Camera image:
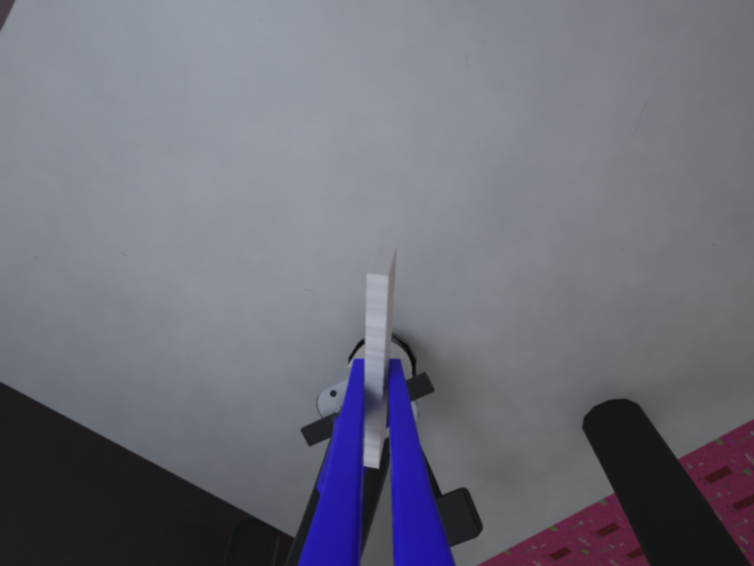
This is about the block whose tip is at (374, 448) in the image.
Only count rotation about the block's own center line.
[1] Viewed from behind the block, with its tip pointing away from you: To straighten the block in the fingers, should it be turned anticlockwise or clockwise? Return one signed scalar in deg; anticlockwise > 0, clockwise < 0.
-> 9.9
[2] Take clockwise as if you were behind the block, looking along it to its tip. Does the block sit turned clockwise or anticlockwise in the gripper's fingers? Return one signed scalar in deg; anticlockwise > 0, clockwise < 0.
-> -9.9
